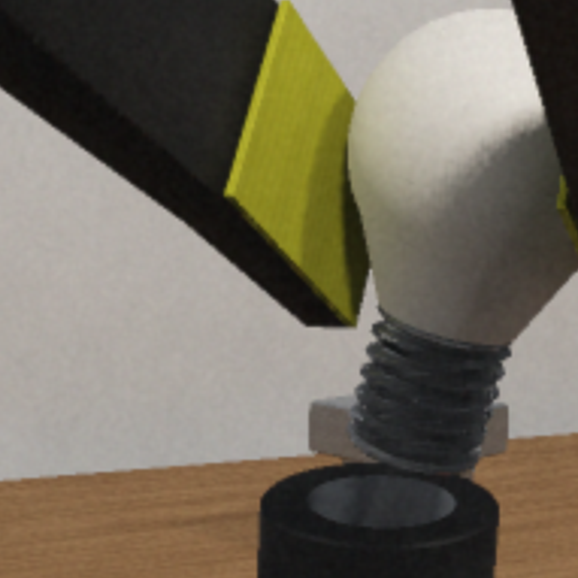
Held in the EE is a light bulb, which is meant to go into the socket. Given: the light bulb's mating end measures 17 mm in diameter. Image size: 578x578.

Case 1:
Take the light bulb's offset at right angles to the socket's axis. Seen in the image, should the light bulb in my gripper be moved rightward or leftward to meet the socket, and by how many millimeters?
Leftward, 3.2 mm
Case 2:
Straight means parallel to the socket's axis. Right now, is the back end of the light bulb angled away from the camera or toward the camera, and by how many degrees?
Toward the camera, 4 degrees
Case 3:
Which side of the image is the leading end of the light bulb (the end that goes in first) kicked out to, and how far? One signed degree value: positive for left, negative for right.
11°
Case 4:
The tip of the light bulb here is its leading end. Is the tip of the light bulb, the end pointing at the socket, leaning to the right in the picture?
No
